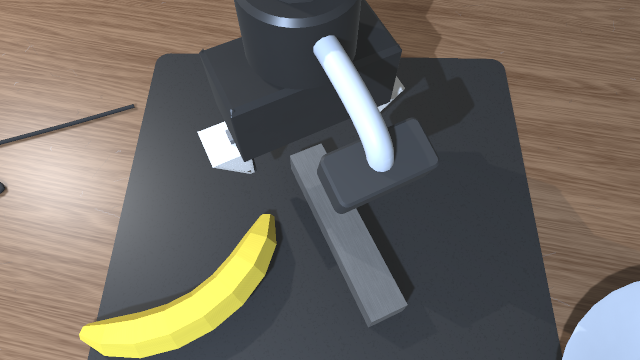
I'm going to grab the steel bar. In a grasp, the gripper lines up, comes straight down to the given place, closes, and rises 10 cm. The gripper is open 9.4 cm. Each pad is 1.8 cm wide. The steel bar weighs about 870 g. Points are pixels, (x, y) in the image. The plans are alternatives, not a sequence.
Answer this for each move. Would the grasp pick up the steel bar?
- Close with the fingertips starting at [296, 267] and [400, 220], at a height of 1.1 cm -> Yes.
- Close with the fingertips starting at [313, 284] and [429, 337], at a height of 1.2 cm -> No.
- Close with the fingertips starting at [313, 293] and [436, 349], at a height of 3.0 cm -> No.
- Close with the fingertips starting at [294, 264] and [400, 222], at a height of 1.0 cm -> Yes.
